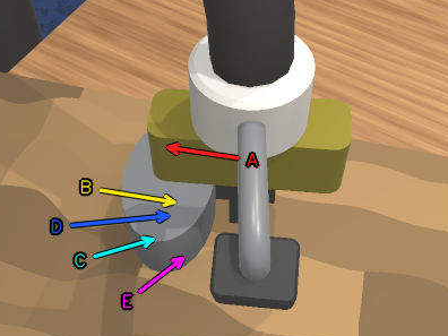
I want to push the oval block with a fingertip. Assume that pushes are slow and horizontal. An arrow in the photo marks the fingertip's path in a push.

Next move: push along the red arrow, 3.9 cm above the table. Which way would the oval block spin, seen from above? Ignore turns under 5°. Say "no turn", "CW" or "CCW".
CCW
